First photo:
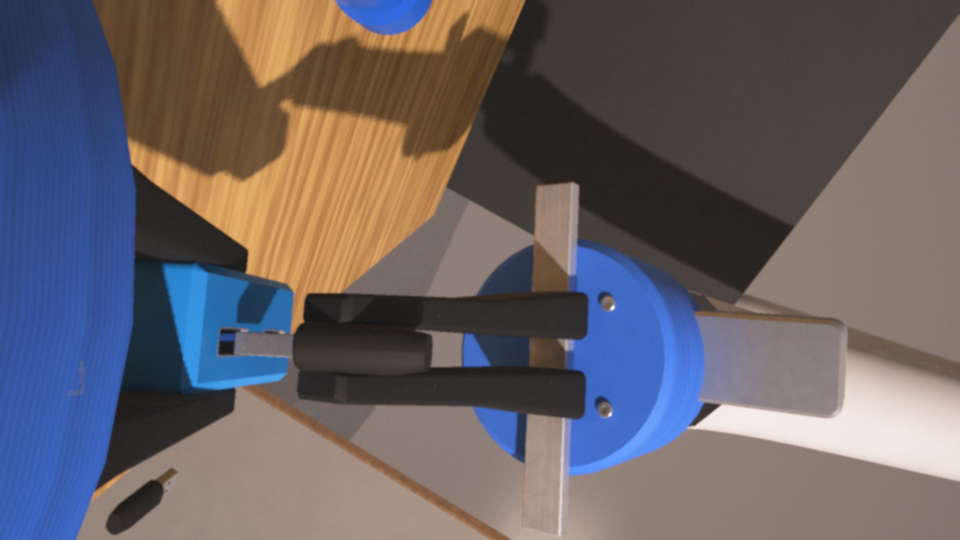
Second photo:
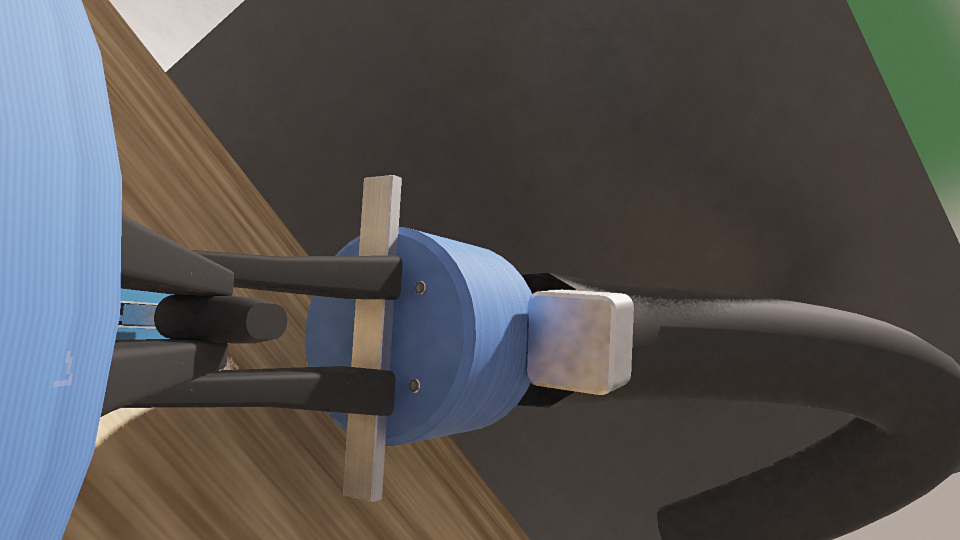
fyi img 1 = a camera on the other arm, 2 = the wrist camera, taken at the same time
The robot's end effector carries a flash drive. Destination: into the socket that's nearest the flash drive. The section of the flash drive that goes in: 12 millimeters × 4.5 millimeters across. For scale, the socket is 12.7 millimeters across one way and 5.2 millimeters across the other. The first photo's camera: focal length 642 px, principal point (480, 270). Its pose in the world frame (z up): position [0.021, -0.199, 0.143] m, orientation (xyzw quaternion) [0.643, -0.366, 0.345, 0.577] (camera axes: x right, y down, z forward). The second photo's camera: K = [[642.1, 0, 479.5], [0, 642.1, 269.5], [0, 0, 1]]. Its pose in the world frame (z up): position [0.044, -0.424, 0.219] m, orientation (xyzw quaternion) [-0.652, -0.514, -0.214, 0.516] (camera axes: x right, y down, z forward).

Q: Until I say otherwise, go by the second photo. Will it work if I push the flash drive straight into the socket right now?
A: Yes. It's lined up and straight, so push it straight in.
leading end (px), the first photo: (247, 342)
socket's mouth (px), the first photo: (233, 342)
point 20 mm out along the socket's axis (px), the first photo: (329, 347)
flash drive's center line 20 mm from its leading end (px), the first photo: (343, 347)
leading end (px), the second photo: (146, 315)
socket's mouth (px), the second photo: (138, 315)
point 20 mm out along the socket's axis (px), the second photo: (198, 318)
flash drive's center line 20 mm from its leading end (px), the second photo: (208, 318)
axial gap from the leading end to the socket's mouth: 2.9 mm
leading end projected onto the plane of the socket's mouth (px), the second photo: (138, 315)
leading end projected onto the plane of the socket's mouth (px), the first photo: (233, 342)
